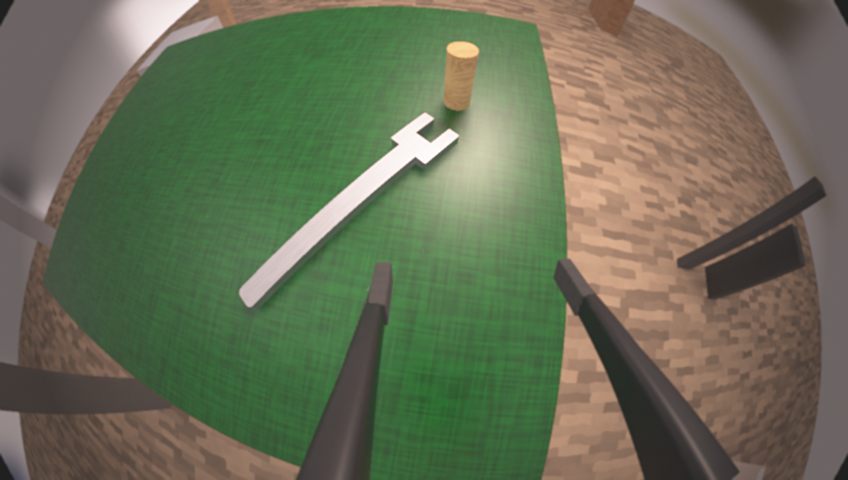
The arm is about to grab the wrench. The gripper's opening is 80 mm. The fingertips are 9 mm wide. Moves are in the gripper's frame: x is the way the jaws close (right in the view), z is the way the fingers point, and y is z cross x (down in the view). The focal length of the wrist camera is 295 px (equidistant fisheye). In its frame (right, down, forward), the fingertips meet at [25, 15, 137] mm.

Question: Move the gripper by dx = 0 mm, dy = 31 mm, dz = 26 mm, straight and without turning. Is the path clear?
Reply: Yes

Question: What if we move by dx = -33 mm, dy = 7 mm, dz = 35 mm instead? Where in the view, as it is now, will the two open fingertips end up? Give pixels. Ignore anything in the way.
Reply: [343, 247] and [479, 246]

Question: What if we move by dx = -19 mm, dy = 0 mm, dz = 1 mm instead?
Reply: [354, 271] and [520, 269]

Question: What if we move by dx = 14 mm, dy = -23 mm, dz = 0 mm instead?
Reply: [422, 228] and [590, 227]

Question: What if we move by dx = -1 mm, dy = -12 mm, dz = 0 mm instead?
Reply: [389, 250] and [559, 247]
